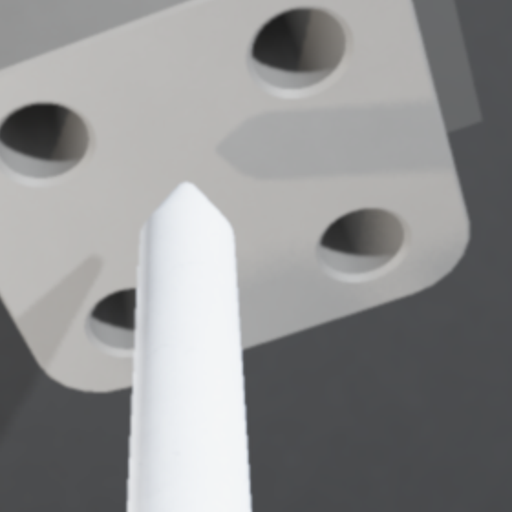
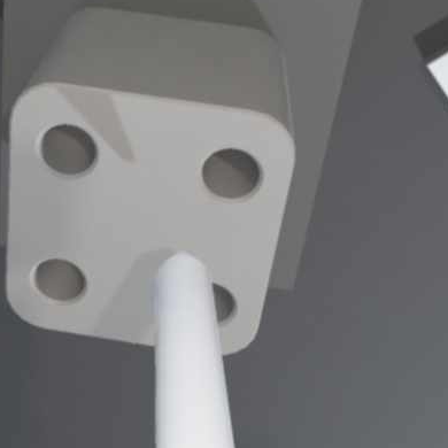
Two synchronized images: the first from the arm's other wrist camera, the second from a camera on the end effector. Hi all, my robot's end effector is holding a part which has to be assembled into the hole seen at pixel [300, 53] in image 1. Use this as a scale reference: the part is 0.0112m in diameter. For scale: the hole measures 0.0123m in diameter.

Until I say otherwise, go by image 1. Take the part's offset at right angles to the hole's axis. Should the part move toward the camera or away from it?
toward
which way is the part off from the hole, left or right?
left
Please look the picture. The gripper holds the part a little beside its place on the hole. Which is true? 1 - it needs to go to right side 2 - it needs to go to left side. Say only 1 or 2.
1
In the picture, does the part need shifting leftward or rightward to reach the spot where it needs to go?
It needs shifting rightward.
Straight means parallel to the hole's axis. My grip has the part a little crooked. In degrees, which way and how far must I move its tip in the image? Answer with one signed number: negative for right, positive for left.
7°
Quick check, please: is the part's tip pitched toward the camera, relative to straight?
No
